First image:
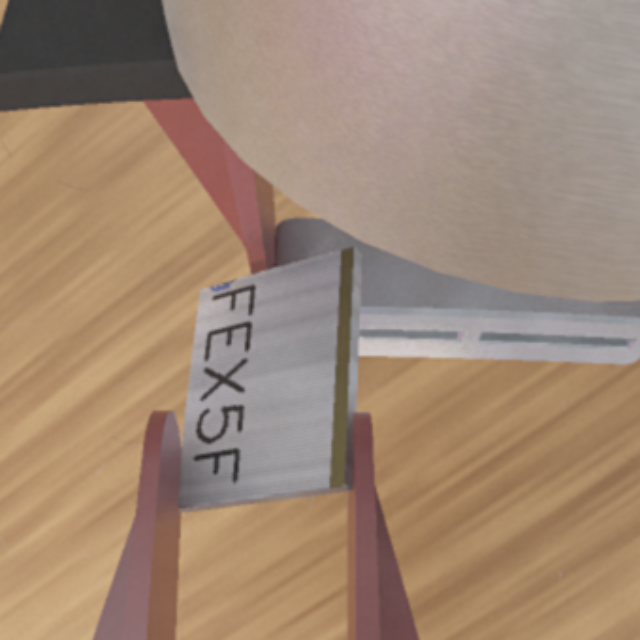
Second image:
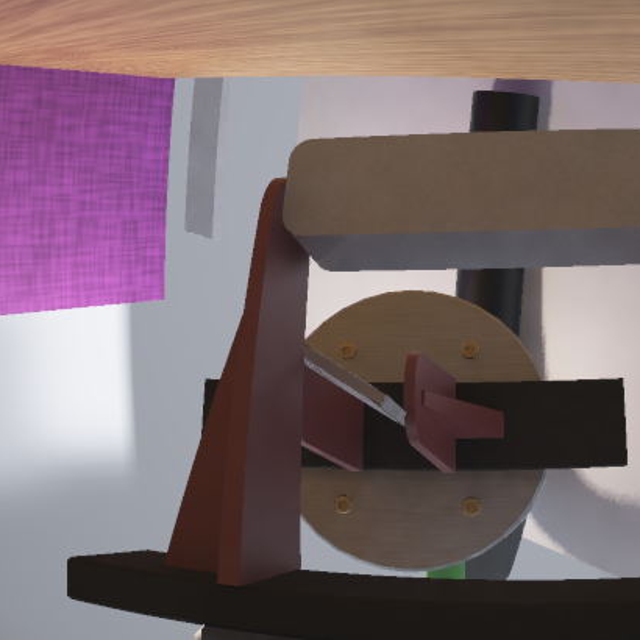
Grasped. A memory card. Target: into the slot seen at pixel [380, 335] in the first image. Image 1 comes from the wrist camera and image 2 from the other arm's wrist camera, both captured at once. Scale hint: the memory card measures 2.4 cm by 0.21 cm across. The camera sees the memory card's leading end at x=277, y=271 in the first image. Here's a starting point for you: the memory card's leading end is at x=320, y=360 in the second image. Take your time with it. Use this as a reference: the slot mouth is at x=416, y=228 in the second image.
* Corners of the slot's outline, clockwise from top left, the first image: x=300, y=329, x=462, y=332, x=459, y=342, x=300, y=338
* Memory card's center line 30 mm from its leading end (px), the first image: x=260, y=484
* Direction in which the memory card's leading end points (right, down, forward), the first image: [0.06, -0.94, 0.33]
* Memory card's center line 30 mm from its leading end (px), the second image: x=357, y=391
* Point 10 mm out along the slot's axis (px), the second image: x=425, y=249
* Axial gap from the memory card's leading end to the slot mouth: 2 mm
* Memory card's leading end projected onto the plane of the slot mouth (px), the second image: x=316, y=358
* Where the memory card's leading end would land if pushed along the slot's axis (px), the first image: x=278, y=258
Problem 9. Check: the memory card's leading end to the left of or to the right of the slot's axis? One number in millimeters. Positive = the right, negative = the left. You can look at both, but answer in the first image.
-15
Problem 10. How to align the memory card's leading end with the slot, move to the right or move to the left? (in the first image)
Right
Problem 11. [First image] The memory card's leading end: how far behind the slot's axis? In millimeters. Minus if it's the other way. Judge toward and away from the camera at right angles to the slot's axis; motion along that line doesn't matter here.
-21
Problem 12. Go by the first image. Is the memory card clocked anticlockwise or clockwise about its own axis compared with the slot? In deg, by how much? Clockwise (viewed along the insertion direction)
Anticlockwise, 30°
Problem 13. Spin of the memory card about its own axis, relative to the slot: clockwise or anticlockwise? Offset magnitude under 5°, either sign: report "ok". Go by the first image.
Anticlockwise
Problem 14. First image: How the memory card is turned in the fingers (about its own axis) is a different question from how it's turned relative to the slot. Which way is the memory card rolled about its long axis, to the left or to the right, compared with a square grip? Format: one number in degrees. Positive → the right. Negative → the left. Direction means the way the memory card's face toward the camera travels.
-30
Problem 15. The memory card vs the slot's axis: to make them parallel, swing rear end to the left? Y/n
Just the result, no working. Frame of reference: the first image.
No
